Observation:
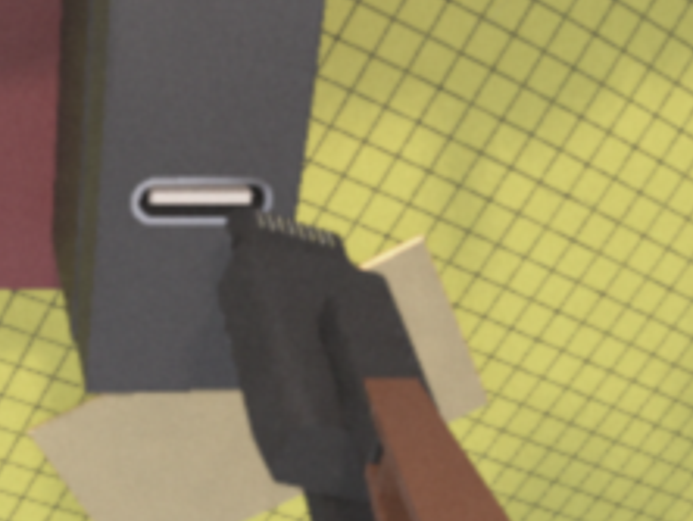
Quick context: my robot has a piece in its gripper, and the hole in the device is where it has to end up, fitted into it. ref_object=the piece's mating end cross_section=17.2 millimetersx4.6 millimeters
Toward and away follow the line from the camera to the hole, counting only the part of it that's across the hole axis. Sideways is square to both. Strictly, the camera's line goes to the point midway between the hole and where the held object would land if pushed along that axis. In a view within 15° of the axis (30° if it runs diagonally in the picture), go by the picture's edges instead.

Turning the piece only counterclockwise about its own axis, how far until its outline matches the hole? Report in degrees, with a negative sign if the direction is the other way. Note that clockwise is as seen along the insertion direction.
17
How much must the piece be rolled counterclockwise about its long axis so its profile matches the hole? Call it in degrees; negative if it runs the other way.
17
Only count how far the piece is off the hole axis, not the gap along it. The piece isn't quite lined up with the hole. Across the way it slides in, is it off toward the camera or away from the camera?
away
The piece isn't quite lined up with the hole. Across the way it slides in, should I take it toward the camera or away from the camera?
toward
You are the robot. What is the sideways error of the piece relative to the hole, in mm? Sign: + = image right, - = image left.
+8.3 mm
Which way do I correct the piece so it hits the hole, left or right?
left
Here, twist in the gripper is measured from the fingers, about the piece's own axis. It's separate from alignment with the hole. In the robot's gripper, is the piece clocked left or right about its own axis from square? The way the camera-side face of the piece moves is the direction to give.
Right
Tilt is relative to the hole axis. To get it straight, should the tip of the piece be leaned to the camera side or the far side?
Lean it 4° to the far side.
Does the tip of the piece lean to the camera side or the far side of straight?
It leans to the camera side, by 4°.
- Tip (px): (284, 232)
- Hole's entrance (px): (202, 200)
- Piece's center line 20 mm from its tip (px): (317, 329)
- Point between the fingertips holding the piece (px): (335, 371)
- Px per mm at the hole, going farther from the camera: 6.3
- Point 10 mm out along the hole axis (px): (217, 238)
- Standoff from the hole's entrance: 8.5 mm
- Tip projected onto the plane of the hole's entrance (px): (269, 200)
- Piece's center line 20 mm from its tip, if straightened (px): (325, 316)
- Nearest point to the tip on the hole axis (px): (215, 232)
